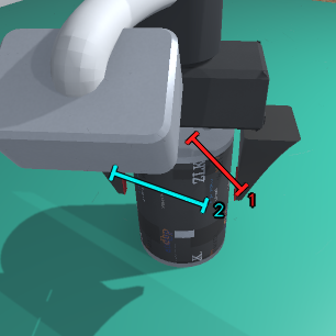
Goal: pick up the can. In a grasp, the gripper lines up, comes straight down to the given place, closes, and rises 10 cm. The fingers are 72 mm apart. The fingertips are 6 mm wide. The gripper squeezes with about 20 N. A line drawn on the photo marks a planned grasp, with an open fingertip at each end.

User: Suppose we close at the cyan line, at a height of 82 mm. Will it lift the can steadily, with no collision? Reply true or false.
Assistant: false
